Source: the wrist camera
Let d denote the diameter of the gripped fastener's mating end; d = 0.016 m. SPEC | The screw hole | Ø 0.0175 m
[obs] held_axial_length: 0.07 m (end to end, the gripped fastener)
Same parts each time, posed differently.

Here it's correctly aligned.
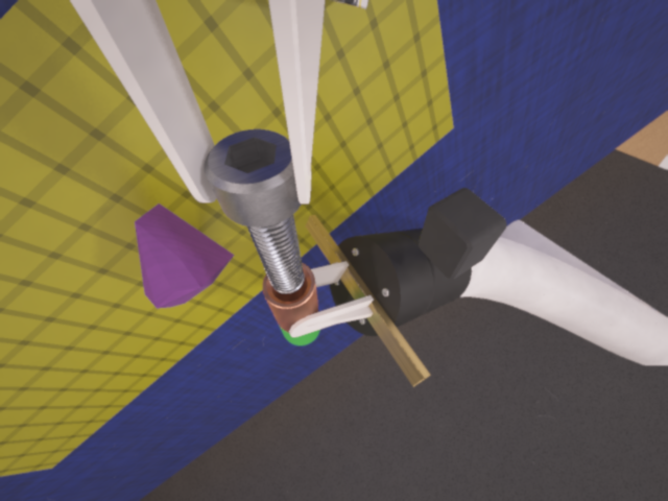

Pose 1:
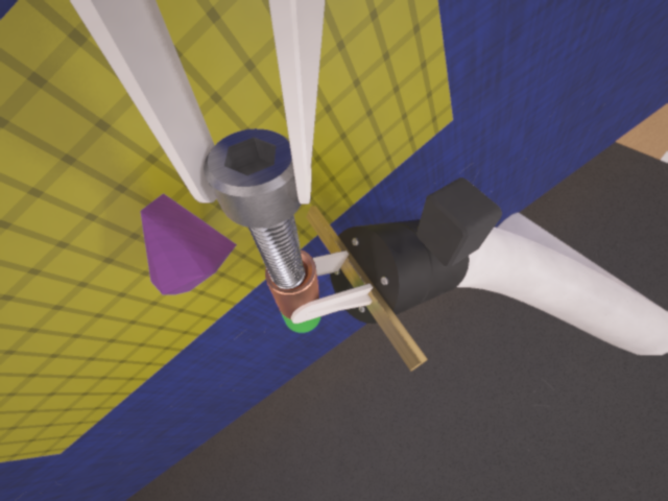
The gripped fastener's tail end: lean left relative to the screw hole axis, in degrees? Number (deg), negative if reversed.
0

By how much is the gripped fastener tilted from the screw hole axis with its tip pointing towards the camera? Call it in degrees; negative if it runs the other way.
-1

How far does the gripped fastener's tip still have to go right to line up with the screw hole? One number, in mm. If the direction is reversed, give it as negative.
+2

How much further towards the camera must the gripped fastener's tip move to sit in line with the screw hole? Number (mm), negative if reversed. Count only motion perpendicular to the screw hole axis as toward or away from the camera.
-5

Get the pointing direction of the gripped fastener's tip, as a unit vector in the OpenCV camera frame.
[0.00, 0.51, 0.86]
